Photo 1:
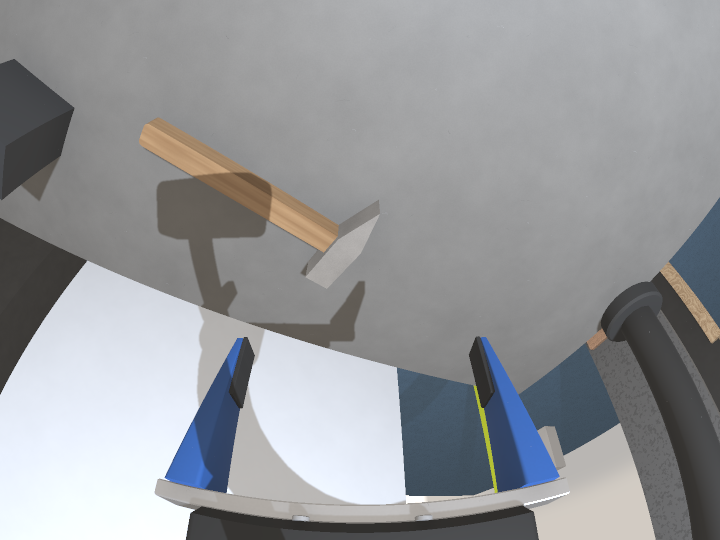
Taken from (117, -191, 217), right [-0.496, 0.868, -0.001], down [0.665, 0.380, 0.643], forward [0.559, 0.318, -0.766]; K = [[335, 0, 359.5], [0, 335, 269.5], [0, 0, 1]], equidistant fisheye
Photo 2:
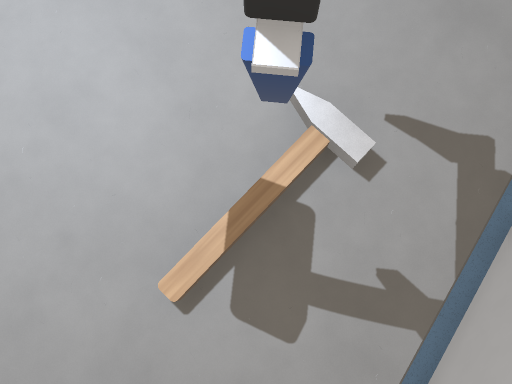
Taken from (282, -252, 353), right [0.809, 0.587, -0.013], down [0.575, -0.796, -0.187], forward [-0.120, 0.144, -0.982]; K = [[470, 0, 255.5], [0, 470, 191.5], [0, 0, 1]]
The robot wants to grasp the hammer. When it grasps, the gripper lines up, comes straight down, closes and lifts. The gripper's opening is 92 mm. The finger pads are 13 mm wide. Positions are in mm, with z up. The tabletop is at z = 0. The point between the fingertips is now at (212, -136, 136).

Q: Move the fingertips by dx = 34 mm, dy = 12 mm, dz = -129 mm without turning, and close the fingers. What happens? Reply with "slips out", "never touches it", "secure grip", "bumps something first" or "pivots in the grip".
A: secure grip
